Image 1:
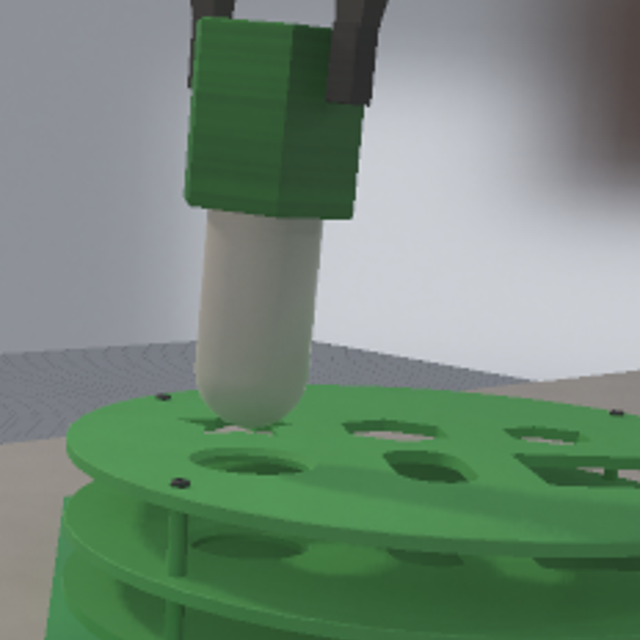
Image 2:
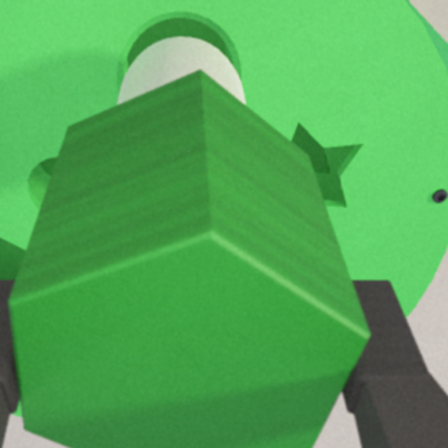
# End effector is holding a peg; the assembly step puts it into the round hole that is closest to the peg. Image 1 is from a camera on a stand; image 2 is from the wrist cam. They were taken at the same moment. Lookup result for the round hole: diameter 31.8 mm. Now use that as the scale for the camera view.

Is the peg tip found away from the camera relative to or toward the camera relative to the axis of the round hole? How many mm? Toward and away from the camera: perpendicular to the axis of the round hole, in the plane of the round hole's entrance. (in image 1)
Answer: toward, 2 mm

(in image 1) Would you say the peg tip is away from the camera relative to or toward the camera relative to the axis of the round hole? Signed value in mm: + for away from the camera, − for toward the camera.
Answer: -2

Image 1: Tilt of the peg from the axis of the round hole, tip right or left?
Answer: left

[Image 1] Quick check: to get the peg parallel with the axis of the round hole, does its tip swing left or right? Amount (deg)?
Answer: right, 2°

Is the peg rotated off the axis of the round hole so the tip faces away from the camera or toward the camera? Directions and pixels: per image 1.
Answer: away

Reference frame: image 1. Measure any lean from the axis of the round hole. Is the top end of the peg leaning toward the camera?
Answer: Yes

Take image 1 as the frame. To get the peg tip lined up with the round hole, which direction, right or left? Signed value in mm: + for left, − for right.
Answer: -2
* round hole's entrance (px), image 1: [253, 460]
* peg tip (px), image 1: [247, 425]
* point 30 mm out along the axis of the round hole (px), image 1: [258, 353]
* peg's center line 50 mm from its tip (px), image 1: [263, 244]
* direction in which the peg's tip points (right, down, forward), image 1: [-0.09, 0.97, 0.23]
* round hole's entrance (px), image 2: [179, 80]
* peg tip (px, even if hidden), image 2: [181, 83]
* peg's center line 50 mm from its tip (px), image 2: [181, 176]
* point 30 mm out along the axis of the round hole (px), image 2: [185, 126]
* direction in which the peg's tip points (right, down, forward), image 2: [0.00, -0.69, 0.72]
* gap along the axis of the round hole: 10 mm
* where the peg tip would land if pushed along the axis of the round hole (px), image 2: [179, 70]
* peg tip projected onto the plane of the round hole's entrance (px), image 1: [245, 461]

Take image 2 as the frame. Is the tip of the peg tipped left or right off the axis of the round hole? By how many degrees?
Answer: right, 3°

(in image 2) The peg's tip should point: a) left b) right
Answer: a
